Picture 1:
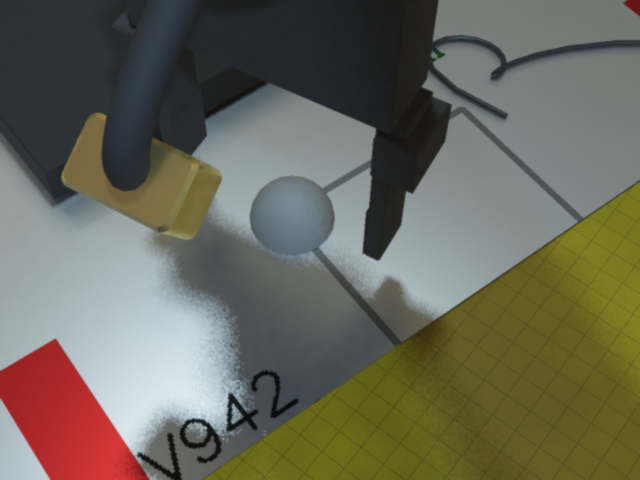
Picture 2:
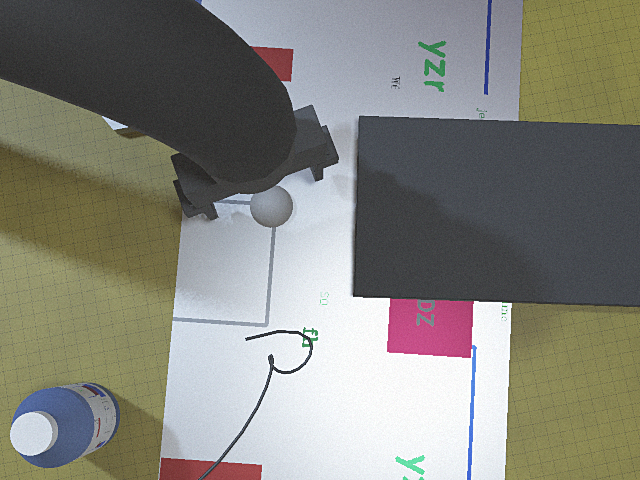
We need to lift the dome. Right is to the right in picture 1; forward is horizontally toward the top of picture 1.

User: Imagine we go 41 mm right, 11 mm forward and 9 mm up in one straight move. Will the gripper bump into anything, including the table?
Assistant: No
